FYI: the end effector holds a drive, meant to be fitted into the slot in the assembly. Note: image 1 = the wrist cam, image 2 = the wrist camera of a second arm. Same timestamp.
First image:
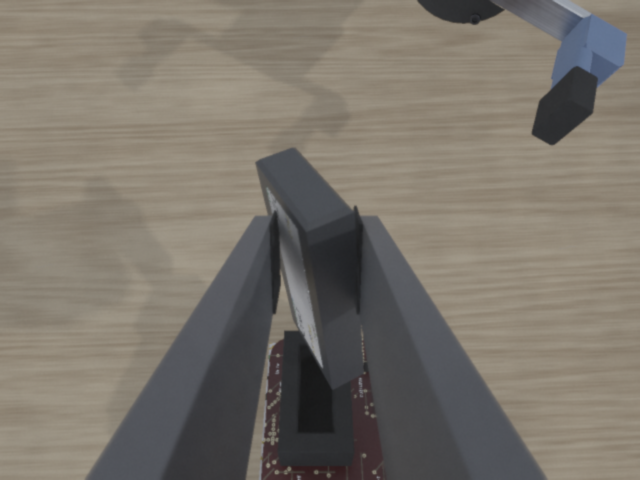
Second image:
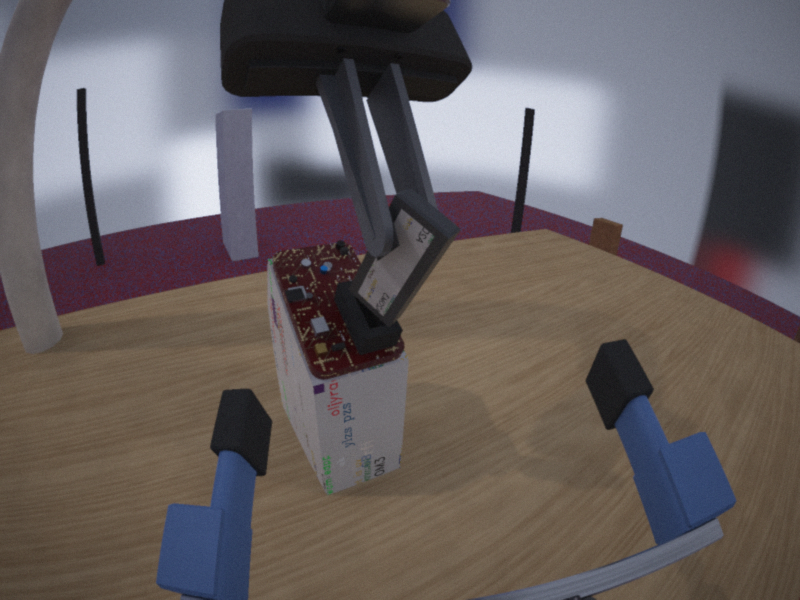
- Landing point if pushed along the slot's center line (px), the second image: [369, 317]
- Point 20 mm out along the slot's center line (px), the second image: [376, 283]

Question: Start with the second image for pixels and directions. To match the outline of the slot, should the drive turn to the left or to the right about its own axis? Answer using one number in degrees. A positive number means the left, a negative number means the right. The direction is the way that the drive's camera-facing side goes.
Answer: 27
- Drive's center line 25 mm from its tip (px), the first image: [319, 302]
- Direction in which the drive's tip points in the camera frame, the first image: [0.10, 0.72, 0.69]
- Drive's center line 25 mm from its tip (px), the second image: [390, 276]

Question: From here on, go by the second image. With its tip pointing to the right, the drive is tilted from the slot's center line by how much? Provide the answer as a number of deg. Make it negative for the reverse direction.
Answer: -8
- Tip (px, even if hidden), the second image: [373, 304]
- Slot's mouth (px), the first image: [316, 385]

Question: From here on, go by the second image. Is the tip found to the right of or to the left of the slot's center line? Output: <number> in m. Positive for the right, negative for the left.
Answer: 0.002

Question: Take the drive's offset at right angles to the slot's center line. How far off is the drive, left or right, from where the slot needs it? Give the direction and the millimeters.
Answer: 2 mm right

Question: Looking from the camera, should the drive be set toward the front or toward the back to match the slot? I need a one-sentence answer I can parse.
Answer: It should be set toward the back.

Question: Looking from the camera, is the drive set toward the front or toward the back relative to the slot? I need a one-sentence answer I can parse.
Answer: It is set toward the front.

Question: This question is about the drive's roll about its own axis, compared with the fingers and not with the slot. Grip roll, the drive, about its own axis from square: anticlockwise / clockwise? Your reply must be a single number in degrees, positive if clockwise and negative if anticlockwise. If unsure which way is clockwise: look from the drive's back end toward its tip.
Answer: -26
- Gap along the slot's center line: 0.012 m
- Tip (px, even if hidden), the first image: [326, 347]

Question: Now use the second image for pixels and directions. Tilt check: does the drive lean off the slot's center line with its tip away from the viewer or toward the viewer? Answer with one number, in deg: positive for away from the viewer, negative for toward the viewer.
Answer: 0
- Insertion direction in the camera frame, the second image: [-0.26, 0.64, 0.72]
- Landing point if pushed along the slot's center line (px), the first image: [326, 362]
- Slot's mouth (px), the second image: [369, 305]
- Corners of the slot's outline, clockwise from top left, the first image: [299, 344], [332, 344], [334, 431], [297, 431]
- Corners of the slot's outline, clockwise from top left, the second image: [350, 288], [368, 284], [389, 323], [370, 328]
